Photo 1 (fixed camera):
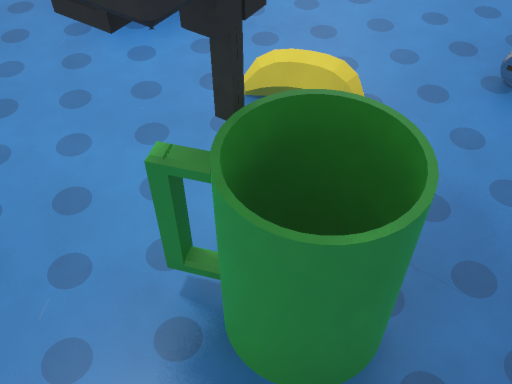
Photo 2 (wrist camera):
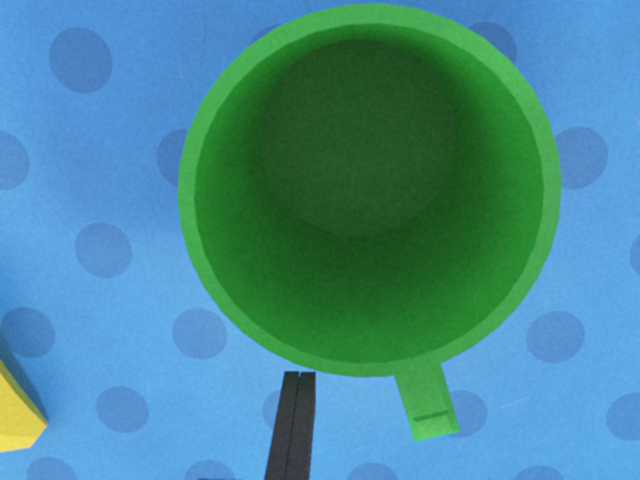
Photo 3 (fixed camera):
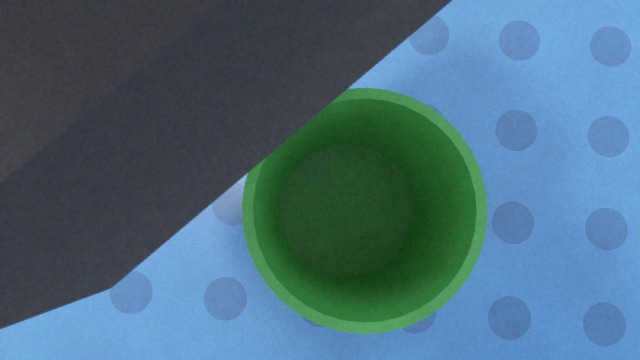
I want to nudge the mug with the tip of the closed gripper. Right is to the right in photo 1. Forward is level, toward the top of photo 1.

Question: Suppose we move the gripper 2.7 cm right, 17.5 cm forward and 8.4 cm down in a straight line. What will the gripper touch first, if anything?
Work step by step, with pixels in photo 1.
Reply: Path of the gripper's tip: (230, 115) to (277, 60)
Height above the table: 9.0 cm to 0.6 cm
After 14.9 cm, a finger hits the banana at (270, 64).
Answer: The banana
